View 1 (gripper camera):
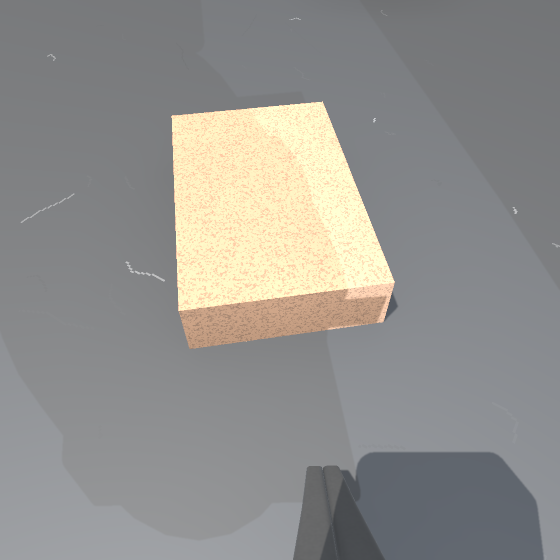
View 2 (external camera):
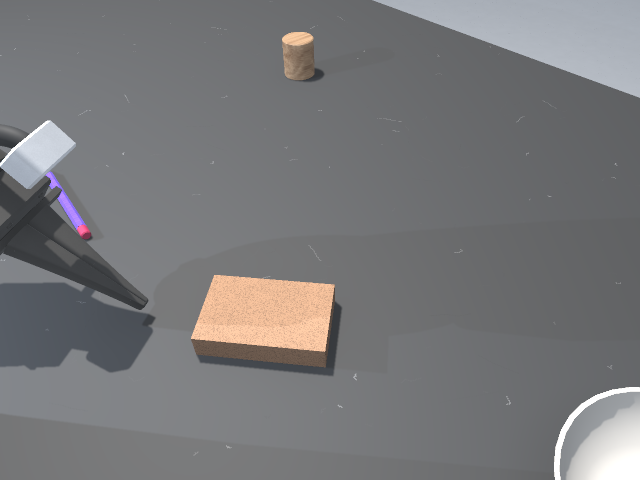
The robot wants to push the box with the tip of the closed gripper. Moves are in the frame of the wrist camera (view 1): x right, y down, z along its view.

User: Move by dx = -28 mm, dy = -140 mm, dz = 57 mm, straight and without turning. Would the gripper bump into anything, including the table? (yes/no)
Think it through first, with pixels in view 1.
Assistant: Path of the gripper's tip: [322, 482] to [230, 22]
Height above the table: 13 mm to 57 mm
Nothing is in the way.
Answer: no

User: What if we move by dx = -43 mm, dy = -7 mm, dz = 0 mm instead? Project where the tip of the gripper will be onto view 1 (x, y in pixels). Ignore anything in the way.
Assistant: [143, 453]
